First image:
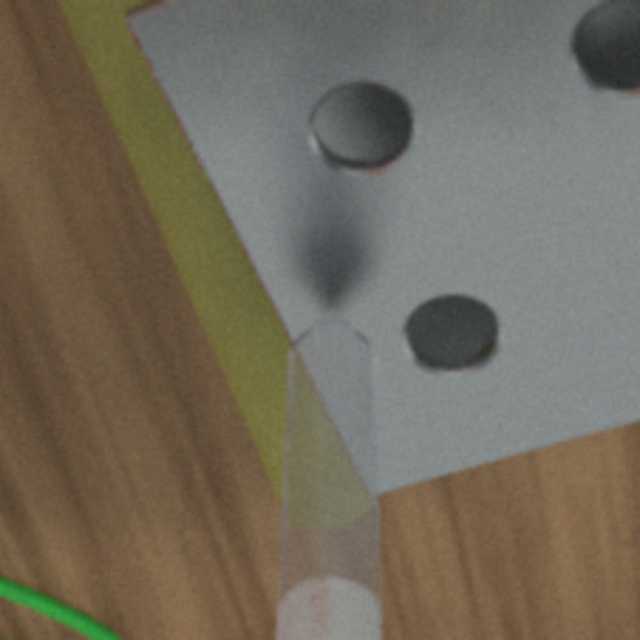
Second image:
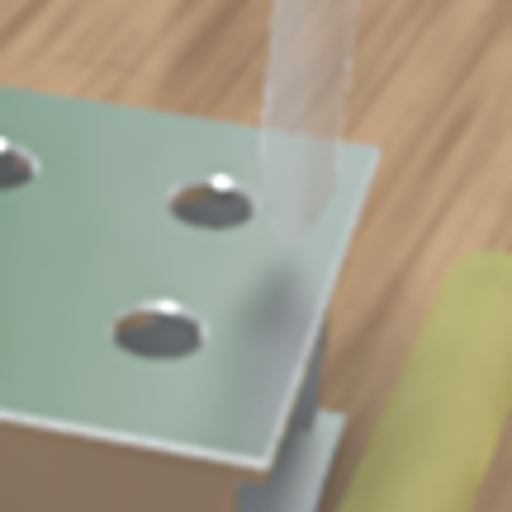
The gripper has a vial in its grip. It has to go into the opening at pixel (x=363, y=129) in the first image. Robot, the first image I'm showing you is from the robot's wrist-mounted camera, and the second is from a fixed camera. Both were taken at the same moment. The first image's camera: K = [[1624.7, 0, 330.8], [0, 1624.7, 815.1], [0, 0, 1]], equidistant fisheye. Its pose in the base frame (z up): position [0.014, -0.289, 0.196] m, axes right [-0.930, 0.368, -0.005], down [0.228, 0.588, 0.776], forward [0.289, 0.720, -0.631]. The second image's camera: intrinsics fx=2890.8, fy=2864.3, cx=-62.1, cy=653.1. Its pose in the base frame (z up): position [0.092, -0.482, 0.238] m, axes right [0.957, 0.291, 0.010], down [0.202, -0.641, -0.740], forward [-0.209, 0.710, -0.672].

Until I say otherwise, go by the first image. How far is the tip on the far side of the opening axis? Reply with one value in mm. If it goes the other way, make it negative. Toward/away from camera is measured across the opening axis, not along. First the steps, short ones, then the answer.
The first image: tip at (332, 318), opening at (363, 129)
The second image: tip at (289, 242), opening at (158, 331)
Let g be the gap along the axis, d the offset away from the first image's camera, and s the offset to the right in the first image
s ≈ -3.4 mm
In the first image it looks 20.5 mm out along the axis: 0.45 g + 0.89 d + 0.02 s = 20.5
In the second image it looks 11.5 mm out along the axis: 0.81 g + 0.49 d + 0.31 s = 11.5
Solving: g = 2.2 mm, d = 22.0 mm
=> 22.0
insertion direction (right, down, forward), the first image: [0.01, -0.78, 0.63]
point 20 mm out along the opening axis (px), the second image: (169, 182)
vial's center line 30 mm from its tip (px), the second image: (314, 16)
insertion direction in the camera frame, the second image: [-0.01, 0.74, 0.67]
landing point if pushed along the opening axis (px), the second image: (288, 256)
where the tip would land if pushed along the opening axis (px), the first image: (332, 307)
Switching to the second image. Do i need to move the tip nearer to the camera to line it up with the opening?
yes
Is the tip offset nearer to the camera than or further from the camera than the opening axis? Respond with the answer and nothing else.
further
